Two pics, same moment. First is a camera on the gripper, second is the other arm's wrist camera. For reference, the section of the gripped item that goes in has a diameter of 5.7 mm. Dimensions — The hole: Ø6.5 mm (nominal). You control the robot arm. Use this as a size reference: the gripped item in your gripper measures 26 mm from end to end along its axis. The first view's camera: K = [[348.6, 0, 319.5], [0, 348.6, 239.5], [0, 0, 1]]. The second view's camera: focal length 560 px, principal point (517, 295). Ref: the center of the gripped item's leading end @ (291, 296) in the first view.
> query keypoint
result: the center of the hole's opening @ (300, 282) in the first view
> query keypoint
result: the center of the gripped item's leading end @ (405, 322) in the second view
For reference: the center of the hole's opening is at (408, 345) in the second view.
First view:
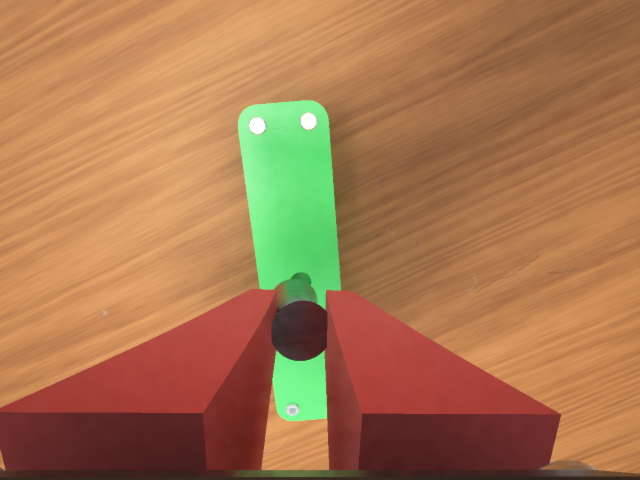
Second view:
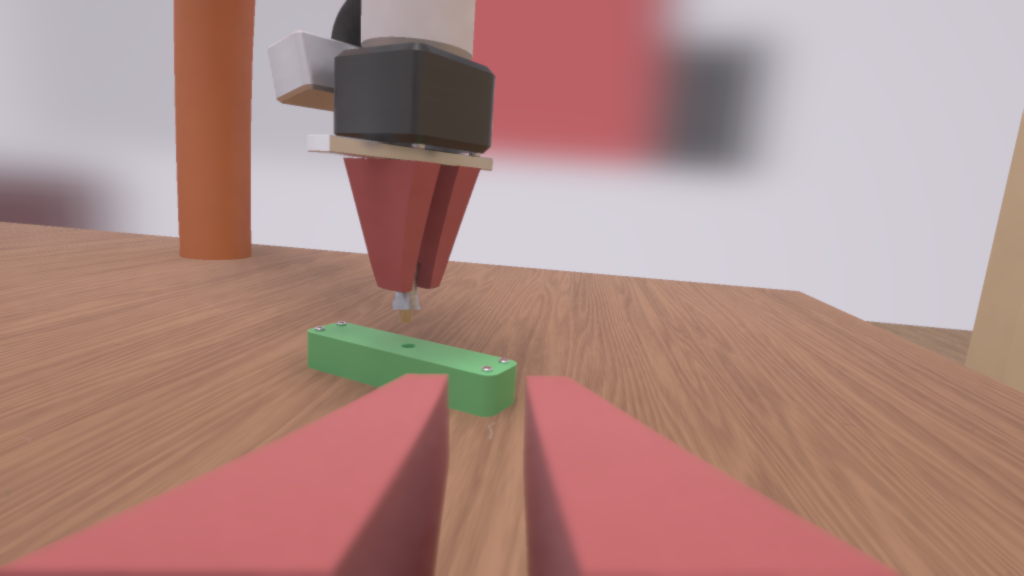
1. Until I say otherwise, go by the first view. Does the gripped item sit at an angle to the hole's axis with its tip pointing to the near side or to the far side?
far side
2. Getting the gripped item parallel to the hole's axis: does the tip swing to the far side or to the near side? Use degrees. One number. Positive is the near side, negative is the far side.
9
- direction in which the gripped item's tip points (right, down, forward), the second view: [-0.02, 1.00, -0.01]
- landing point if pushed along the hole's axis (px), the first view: (293, 282)
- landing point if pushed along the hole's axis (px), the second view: (404, 346)
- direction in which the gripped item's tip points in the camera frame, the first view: [-0.16, -0.10, 0.98]
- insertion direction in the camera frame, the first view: [-0.02, -0.26, 0.97]
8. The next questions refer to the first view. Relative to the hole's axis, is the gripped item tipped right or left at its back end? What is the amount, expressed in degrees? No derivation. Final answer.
right, 7 deg
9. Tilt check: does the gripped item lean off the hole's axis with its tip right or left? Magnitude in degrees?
left, 7 deg
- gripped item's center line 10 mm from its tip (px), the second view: (405, 299)
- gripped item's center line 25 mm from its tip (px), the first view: (301, 329)
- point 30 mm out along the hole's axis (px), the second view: (410, 279)
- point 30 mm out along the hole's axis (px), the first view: (297, 332)
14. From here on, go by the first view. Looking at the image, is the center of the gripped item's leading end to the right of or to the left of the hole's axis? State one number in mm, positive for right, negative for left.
-2.2
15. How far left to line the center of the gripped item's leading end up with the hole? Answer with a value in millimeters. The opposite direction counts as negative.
-2.2
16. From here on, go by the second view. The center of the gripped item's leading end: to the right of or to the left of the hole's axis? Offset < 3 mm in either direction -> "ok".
ok
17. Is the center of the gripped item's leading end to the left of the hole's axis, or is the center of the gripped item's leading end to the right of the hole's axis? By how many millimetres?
left, 1.7 mm
